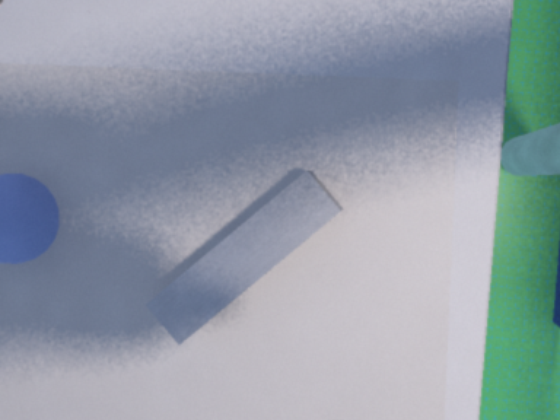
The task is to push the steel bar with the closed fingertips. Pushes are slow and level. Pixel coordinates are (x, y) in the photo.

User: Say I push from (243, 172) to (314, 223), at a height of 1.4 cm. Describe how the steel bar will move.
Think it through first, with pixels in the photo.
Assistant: In the photo, it goes mostly right.
The center of mass is at (248, 255).
The push's line passes above the center of mass.
Pushing right, above the center of mass, turns it clockwise.
Answer: It slides, and turns clockwise by about 30° (seen from above).
